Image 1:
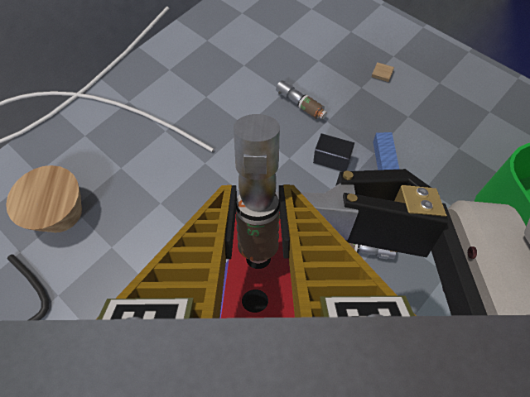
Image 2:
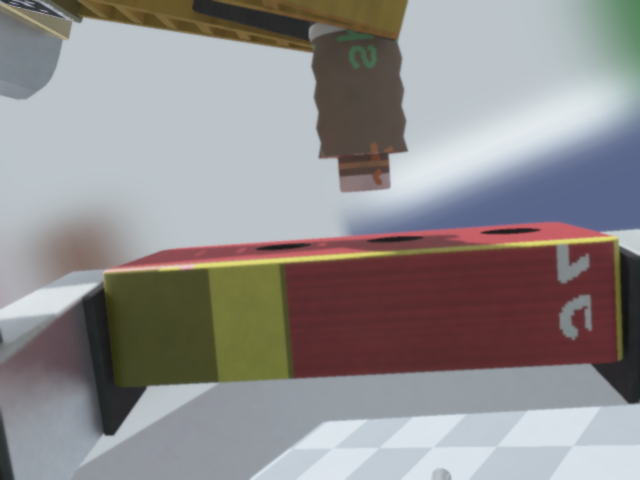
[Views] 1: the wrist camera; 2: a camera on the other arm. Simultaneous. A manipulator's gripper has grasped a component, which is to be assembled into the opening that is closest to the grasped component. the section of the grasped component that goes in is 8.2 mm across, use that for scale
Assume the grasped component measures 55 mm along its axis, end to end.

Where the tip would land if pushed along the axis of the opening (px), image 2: [369, 241]
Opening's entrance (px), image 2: [395, 239]
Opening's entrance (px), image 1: [258, 258]
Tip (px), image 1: [258, 254]
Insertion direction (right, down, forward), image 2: [0.08, 0.99, 0.09]
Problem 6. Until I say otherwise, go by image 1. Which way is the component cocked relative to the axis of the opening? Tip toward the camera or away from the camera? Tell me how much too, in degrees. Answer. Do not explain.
0 degrees
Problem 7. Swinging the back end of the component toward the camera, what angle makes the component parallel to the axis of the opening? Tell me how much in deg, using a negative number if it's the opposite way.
0
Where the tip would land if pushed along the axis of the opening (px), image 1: [258, 268]
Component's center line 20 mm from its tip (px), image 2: [356, 62]
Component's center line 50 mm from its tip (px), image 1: [256, 143]
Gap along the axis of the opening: 8.1 mm
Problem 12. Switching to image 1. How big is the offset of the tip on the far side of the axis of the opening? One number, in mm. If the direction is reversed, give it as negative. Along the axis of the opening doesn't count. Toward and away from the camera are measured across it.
-4.2
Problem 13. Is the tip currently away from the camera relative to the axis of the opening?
No
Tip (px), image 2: [365, 190]
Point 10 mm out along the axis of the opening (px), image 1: [258, 242]
